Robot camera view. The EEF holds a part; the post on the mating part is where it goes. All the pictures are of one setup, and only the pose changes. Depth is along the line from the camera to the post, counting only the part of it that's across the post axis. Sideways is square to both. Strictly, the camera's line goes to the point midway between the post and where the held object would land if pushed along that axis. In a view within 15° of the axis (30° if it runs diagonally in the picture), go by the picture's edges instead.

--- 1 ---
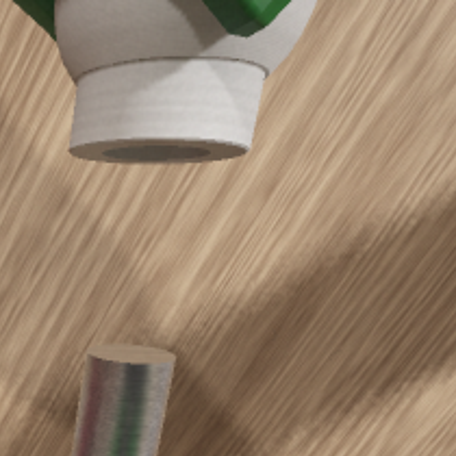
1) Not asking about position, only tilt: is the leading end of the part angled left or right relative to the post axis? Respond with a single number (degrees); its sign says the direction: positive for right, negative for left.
0
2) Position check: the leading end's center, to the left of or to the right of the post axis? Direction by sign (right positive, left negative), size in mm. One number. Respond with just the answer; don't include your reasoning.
-1.3
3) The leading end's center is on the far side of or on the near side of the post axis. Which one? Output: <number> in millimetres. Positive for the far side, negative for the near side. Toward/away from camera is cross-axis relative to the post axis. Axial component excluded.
-0.9
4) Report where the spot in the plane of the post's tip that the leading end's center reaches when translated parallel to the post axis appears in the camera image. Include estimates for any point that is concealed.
(122, 354)

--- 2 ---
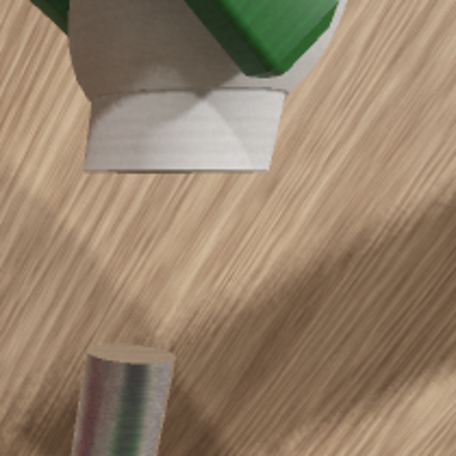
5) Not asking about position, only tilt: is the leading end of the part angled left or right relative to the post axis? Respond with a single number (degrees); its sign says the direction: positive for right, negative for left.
0
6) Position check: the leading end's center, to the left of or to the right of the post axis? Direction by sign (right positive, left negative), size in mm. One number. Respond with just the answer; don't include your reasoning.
1.4
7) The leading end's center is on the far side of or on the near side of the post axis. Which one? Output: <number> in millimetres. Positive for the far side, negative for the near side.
-3.1
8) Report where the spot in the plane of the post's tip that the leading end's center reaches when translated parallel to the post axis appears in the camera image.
(139, 358)

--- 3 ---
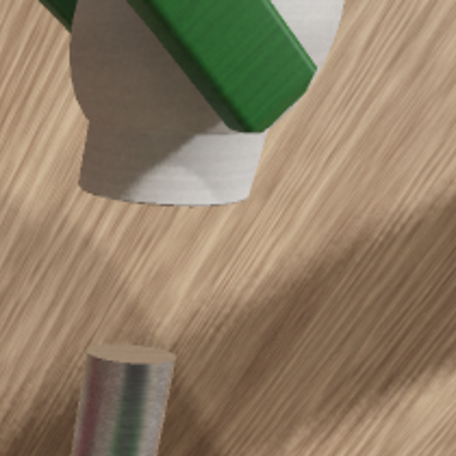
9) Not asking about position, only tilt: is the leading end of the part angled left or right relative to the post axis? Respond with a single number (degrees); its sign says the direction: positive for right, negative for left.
-3
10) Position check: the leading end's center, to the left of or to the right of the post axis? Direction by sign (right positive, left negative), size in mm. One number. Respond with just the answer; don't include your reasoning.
0.3
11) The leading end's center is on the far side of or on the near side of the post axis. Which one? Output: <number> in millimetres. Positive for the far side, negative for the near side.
4.0
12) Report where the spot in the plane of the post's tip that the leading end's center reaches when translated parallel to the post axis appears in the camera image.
(133, 348)

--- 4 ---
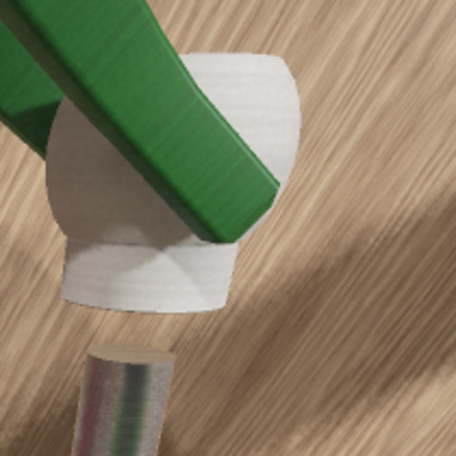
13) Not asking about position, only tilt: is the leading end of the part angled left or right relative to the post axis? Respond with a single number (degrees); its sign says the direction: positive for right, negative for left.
0
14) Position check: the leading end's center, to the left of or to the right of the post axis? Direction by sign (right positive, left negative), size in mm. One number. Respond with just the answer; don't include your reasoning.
0.0
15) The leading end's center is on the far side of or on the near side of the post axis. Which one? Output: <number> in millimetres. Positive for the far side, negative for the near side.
0.0
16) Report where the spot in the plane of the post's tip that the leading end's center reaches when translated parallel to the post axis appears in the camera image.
(130, 353)

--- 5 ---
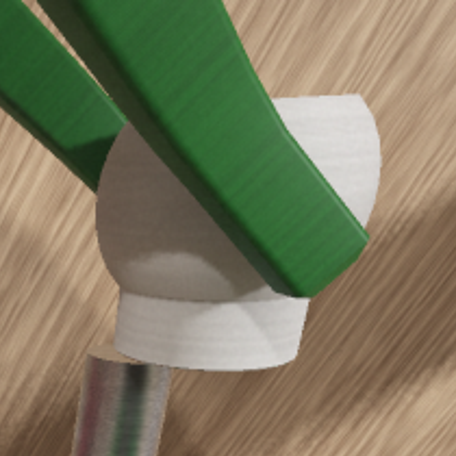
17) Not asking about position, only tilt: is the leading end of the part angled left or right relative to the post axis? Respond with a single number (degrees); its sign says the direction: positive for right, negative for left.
2
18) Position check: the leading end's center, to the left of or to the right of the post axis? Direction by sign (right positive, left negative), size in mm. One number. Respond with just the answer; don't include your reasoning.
10.1
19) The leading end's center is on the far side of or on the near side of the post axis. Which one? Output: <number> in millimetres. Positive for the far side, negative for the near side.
-7.7
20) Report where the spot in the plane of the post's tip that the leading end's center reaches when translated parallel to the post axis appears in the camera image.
(196, 370)

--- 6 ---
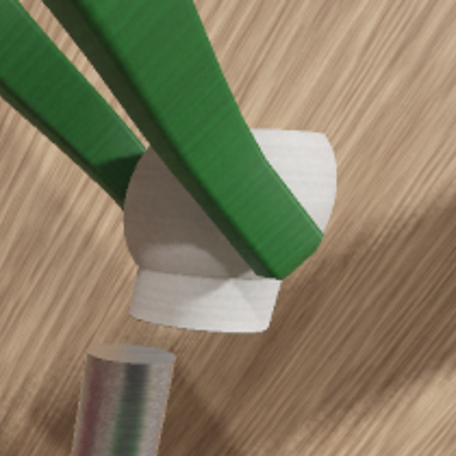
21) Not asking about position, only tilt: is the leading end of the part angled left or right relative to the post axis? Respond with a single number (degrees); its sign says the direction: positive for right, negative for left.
-2
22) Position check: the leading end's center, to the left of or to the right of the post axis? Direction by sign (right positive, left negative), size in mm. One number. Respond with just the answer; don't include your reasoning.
9.8
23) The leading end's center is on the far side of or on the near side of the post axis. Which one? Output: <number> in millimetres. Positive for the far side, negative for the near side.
31.0
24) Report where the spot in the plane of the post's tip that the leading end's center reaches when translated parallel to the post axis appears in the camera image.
(195, 324)

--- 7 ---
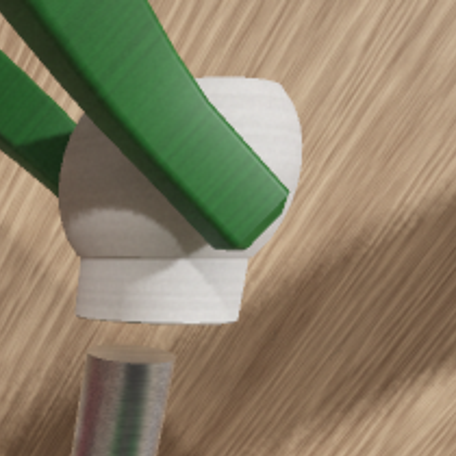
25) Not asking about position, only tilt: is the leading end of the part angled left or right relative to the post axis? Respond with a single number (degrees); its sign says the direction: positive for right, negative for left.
2
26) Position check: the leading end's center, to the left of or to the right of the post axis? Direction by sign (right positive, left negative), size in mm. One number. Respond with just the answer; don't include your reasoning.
2.5
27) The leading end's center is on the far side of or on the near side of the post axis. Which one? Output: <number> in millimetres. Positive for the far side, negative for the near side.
3.5
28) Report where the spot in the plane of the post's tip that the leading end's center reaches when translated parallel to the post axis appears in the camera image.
(147, 350)

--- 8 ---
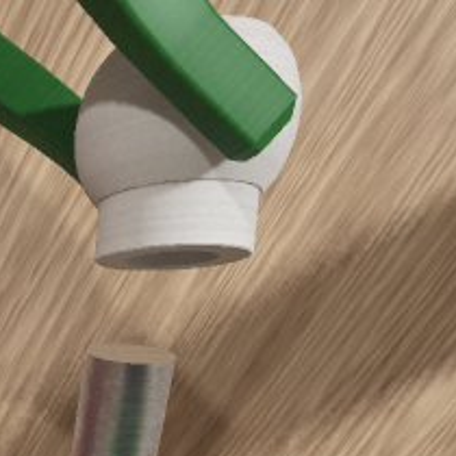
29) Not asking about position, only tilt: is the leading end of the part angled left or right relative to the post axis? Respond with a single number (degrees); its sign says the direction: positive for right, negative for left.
6
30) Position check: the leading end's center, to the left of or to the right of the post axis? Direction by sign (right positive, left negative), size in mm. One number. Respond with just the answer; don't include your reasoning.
3.8
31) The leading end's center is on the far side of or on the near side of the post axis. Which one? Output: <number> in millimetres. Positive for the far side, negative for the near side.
14.7
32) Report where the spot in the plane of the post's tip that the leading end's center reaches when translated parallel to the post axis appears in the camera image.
(156, 337)
